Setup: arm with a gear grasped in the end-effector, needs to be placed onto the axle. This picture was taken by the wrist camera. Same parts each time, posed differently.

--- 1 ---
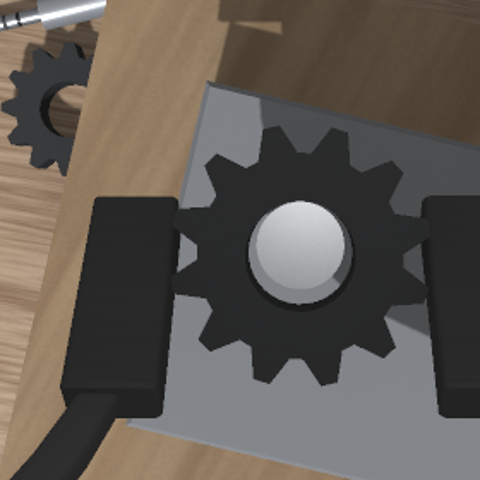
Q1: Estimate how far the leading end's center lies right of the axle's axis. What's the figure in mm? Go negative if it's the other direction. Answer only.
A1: 0.0
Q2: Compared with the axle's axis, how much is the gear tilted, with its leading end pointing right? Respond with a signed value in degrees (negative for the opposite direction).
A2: 0
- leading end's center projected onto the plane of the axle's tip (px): [300, 245]
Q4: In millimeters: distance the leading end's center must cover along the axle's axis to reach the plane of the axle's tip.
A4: Hard to tell when looking along the axis: roughly 5 to 21 mm. A look from the side would settle it.

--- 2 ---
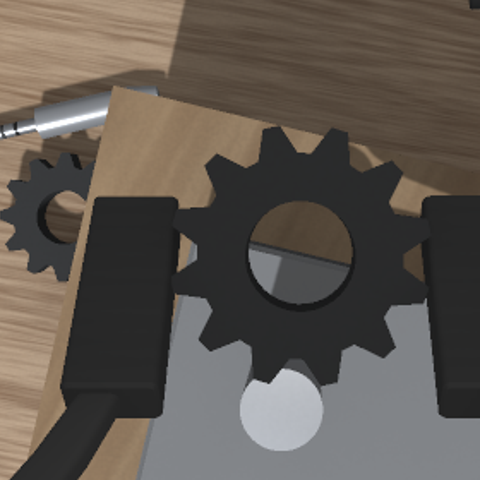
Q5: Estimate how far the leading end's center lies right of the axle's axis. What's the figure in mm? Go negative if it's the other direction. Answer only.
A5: 3.0
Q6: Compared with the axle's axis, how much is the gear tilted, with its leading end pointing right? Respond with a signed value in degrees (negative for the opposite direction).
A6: 0
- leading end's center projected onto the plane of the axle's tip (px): [300, 243]
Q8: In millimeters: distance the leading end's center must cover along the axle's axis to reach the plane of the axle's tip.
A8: Hard to tell when looking along the axis: roughly 11 to 29 mm. A look from the side would settle it.

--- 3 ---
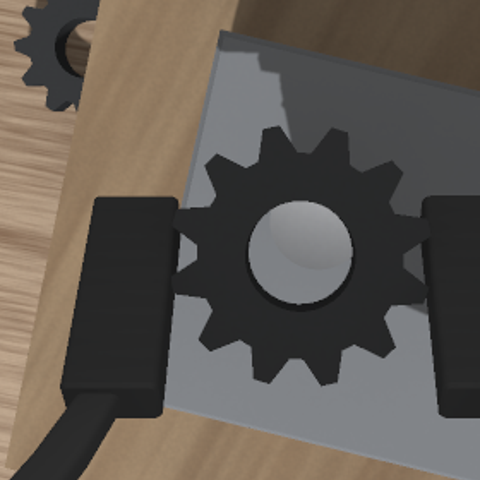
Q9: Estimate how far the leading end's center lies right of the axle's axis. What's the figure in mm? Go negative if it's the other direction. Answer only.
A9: -2.2
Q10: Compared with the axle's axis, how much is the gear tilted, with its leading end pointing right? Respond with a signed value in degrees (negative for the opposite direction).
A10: -3
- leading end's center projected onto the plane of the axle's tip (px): [302, 247]
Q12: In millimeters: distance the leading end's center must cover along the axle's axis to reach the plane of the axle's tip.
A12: Hard to tell when looking along the axis: roughly 0 to 7 mm. A look from the side would settle it.

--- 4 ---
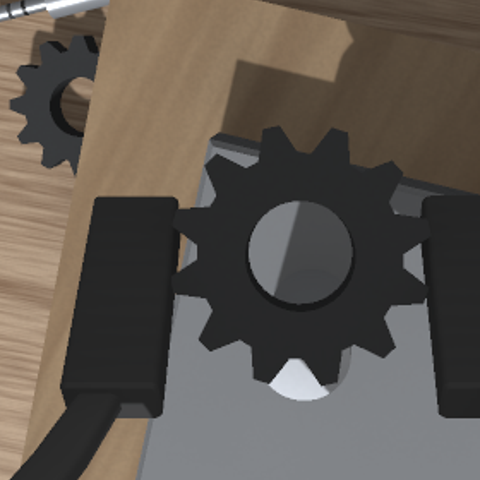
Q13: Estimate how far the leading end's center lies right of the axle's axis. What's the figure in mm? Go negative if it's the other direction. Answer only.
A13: -0.2
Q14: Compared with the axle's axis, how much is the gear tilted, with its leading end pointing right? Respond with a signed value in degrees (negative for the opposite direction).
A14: -3
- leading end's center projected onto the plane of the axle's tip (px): [302, 246]
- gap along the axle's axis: 4.2 mm

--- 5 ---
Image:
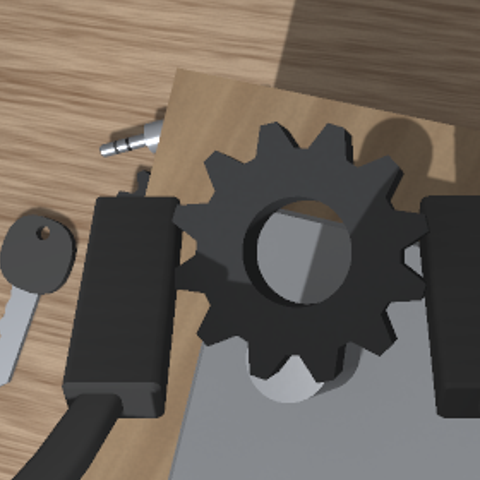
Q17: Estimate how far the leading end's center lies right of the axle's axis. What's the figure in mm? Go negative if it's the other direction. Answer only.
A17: 7.6
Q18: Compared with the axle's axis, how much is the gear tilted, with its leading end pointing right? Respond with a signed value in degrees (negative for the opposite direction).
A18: -4
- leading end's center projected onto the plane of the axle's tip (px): [337, 259]
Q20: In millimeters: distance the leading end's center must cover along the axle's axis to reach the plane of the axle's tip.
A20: Hard to tell when looking along the axis: roughly 6 to 23 mm. A look from the side would settle it.
